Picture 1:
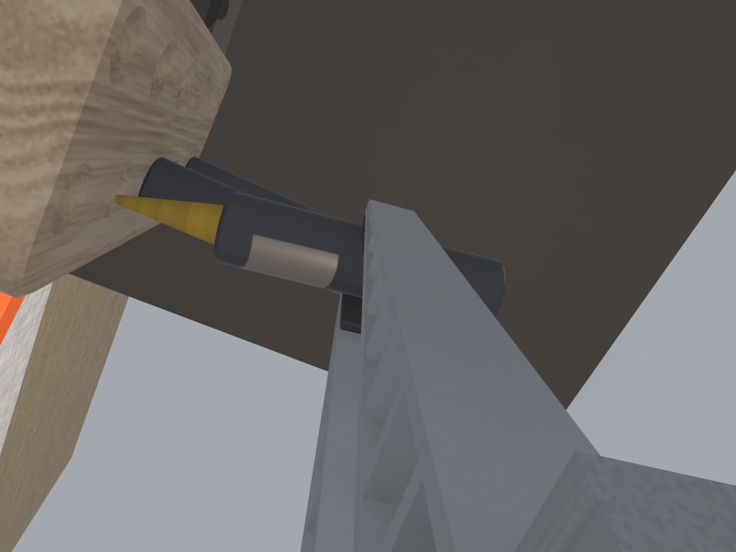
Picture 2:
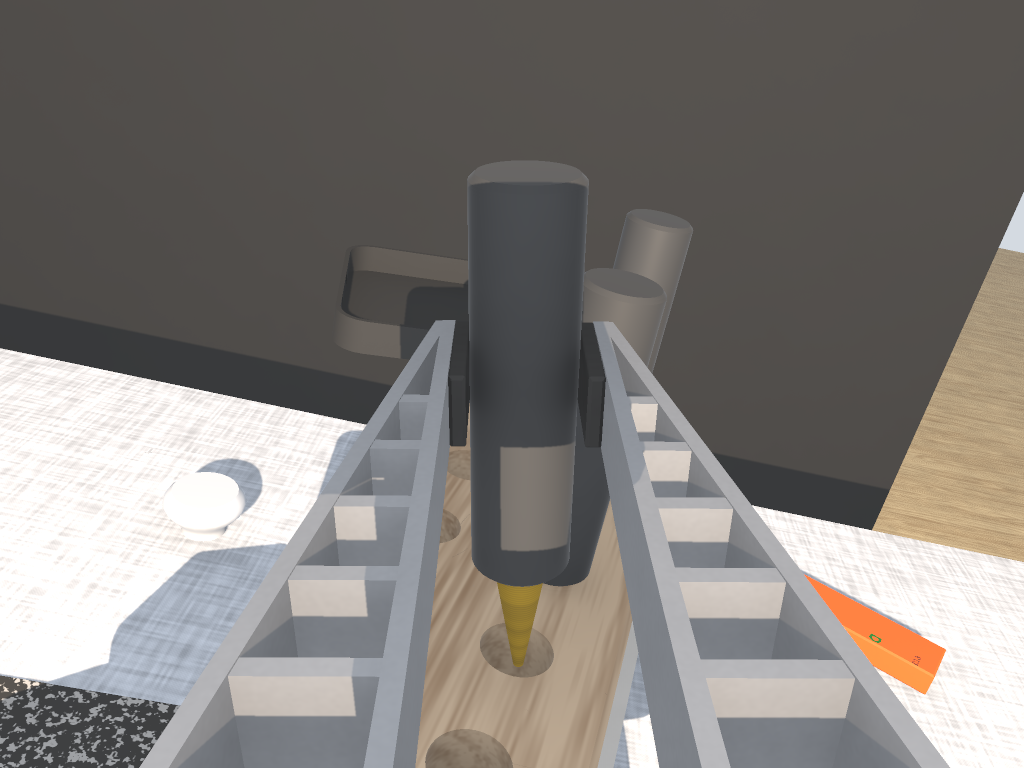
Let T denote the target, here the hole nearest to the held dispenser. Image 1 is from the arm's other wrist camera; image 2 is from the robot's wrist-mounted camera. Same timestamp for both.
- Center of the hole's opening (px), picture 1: [118, 189]
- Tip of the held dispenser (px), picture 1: [115, 198]
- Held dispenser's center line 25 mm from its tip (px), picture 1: [223, 226]
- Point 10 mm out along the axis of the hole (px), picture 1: [159, 206]
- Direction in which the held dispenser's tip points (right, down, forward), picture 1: [-0.96, -0.24, -0.13]
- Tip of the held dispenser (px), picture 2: [518, 663]
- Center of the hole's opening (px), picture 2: [516, 649]
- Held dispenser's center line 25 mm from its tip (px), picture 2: [520, 557]
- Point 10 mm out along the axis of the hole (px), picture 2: [526, 609]
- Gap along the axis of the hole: 0.1 cm
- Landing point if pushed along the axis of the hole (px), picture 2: [516, 668]
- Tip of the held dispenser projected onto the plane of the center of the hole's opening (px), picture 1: [109, 196]
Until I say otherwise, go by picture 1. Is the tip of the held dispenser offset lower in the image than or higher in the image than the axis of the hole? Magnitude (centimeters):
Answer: 0.2 cm lower
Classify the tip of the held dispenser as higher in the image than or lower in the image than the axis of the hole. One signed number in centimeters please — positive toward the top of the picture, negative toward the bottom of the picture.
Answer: -0.2
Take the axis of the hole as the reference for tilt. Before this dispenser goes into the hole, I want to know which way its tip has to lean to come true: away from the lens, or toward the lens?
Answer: Toward the lens
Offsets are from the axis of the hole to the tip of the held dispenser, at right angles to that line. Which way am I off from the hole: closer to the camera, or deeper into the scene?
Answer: Closer to the camera.
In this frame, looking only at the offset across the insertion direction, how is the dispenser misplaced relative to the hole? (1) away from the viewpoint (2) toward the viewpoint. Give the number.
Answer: 2
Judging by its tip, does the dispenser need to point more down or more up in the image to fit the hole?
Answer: up
